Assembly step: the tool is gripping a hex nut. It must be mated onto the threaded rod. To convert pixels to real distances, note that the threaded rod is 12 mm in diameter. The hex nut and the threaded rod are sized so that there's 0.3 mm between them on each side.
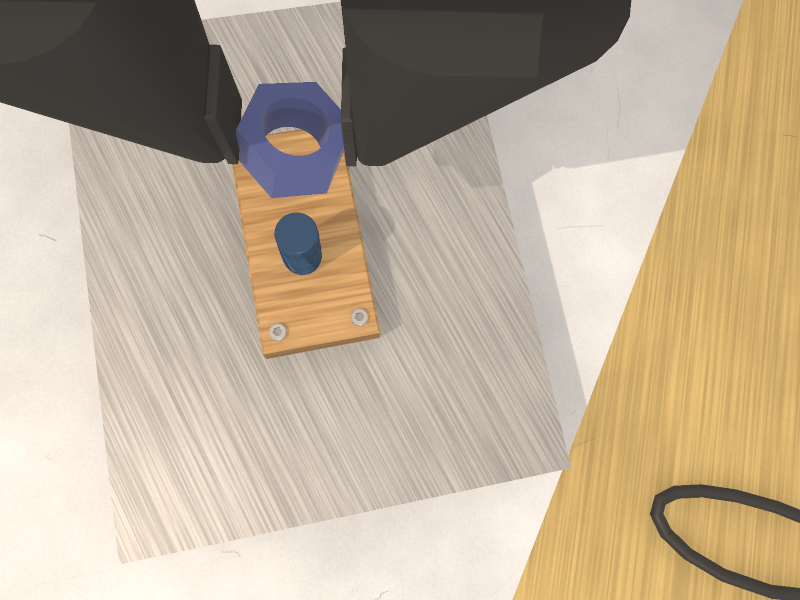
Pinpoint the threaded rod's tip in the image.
[296, 232]
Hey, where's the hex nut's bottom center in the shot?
[291, 153]
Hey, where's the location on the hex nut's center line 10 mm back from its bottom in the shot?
[295, 126]
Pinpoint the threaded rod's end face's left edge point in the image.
[274, 237]
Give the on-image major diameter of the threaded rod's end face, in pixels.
43 px
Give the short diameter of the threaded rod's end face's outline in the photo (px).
41 px
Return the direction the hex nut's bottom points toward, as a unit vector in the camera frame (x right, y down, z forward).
[-0.23, 0.32, 0.92]
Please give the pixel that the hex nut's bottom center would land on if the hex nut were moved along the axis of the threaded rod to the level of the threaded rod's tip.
[305, 223]
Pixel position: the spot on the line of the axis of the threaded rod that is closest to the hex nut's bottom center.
[278, 165]
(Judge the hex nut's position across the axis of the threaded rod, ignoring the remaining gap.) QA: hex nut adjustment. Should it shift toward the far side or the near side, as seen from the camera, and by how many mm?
Near side, 1.9 mm
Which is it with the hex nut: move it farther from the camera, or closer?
Move it closer to the camera, 1.9 mm.
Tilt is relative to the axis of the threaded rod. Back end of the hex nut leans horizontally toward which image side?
Right
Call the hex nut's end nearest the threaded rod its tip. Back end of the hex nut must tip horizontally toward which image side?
Left
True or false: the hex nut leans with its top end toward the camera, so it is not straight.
False
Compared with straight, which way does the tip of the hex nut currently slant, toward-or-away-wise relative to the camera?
Toward the camera
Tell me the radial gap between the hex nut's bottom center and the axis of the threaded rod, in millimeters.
3.5 mm
